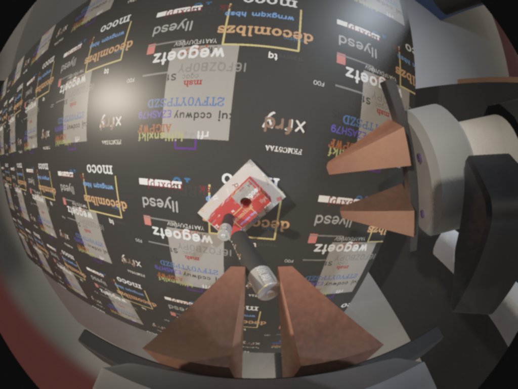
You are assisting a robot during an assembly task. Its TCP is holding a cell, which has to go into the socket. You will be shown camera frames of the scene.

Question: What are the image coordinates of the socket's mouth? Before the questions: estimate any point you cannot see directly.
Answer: (245, 203)

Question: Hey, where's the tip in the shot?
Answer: (238, 237)

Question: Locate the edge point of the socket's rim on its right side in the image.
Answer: (251, 204)

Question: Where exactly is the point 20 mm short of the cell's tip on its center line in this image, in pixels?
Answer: (250, 258)

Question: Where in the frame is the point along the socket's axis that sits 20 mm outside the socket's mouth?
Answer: (244, 212)

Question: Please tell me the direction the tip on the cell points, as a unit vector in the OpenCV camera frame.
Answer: [-0.36, -0.29, 0.89]

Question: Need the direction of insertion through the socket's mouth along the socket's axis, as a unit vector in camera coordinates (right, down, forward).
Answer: [0.00, -0.33, 0.95]

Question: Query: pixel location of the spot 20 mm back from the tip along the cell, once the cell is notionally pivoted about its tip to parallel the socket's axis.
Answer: (235, 259)

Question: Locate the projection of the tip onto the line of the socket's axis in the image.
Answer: (239, 242)

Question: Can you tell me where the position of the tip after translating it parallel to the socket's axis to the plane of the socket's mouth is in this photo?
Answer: (245, 199)

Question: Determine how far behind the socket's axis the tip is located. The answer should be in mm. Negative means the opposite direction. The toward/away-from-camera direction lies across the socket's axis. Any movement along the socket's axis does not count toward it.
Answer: -3.5

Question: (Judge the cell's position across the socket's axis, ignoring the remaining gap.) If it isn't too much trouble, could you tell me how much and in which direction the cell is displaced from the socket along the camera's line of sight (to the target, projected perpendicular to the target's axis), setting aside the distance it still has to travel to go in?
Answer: 3.5 mm toward the camera

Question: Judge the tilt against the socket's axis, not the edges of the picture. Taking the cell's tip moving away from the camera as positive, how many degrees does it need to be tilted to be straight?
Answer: -5°

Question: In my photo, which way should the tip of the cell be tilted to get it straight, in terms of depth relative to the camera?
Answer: Toward the camera

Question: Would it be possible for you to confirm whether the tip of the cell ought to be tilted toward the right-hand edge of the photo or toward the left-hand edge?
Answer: It ought to be tilted toward the right-hand edge.

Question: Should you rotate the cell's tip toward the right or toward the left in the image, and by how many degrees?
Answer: Toward the right, 21°
